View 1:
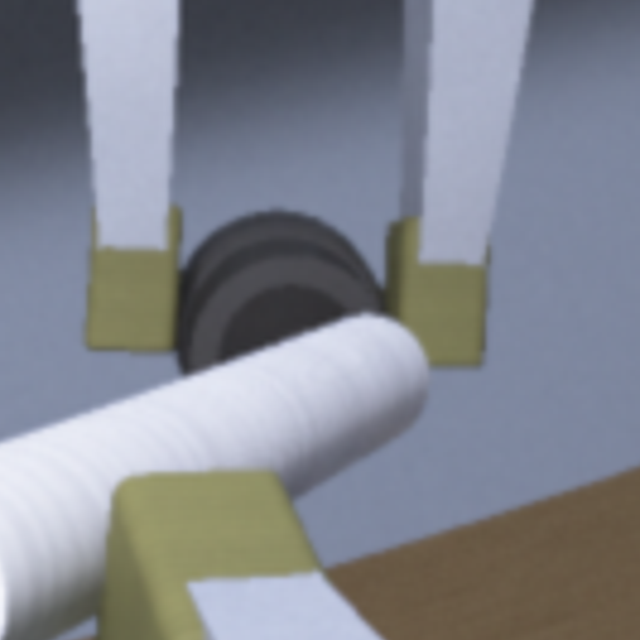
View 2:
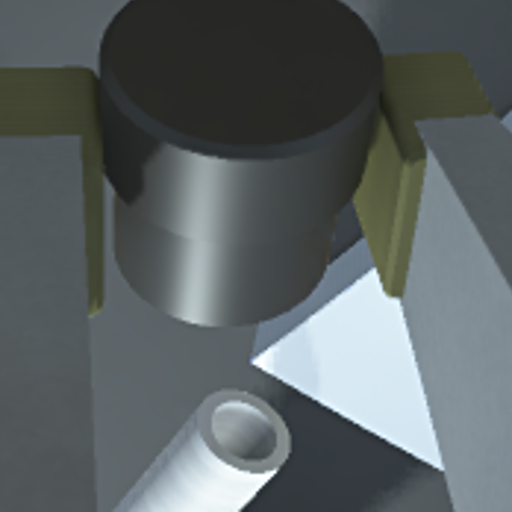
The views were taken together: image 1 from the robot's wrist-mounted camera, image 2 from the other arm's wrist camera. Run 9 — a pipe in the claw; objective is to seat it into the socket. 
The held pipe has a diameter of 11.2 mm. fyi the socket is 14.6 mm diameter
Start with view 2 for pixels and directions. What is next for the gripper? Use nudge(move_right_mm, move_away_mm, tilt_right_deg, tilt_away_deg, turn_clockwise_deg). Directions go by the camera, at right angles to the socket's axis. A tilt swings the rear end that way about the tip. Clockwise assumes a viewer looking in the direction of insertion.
nudge(-5.1, 2.9, 21, 8, 0)
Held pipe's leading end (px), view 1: (367, 380)
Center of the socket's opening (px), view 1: (290, 356)
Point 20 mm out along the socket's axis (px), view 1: (306, 400)
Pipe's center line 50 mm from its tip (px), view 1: (163, 478)
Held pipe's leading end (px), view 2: (244, 430)
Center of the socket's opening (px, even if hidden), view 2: (222, 240)
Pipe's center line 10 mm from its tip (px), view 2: (203, 477)
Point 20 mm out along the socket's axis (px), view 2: (206, 360)
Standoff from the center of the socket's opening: 28.6 mm
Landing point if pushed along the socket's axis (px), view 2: (273, 270)
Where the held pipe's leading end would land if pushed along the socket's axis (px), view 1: (335, 319)
